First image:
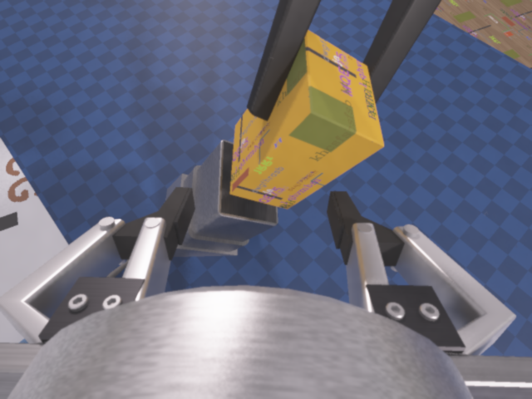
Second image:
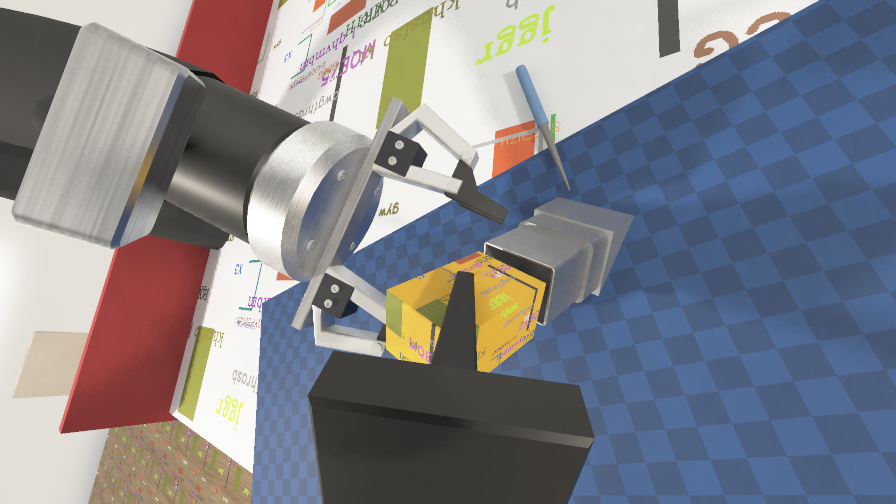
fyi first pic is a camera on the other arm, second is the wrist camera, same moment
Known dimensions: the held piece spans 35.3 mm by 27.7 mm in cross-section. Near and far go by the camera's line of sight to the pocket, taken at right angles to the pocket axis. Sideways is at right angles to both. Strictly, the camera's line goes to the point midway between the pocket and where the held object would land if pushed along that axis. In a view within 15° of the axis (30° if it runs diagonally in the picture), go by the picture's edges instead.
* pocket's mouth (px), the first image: (250, 182)
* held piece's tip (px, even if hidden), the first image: (260, 167)
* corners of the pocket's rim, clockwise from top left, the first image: (223, 141), (273, 157), (276, 223), (220, 212)
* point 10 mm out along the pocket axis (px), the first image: (261, 173)
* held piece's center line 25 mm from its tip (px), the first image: (291, 136)
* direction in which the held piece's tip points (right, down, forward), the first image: [-0.50, 0.39, 0.78]
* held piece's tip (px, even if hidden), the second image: (505, 292)
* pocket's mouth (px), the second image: (513, 282)
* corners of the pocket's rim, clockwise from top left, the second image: (485, 243), (551, 270), (543, 324), (482, 293)
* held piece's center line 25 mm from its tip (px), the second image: (469, 314)
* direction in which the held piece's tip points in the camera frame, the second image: [0.70, -0.27, 0.67]
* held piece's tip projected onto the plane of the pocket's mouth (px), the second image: (518, 284)
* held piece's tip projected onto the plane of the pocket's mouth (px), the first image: (249, 176)

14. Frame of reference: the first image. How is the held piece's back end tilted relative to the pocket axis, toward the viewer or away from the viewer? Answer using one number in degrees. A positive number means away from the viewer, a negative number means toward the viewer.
-1.0

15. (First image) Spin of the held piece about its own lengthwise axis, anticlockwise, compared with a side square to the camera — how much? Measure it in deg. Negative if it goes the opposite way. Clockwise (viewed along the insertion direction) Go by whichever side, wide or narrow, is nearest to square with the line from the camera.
35.6

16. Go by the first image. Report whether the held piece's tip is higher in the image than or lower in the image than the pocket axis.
higher

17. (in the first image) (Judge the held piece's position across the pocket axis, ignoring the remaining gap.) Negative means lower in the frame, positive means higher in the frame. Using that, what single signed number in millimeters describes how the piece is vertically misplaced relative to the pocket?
+2.3 mm

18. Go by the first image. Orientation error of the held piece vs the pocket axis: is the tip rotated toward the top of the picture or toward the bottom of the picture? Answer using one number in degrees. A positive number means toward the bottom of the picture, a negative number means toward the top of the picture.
3.2

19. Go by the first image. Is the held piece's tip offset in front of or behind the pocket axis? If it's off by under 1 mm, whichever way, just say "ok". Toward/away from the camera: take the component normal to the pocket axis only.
behind

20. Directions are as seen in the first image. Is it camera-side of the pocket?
No.

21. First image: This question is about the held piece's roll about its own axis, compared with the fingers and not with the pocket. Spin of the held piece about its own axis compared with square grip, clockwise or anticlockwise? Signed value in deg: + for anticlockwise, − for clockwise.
0.0

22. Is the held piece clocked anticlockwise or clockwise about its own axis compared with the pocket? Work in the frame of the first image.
clockwise

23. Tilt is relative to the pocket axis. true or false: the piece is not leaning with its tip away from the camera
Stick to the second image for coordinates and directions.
false

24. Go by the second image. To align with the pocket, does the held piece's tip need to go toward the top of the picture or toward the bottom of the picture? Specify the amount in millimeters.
up, 1.9 mm

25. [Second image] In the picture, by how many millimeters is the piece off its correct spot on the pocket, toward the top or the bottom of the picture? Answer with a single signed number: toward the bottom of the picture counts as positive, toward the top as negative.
+1.9 mm
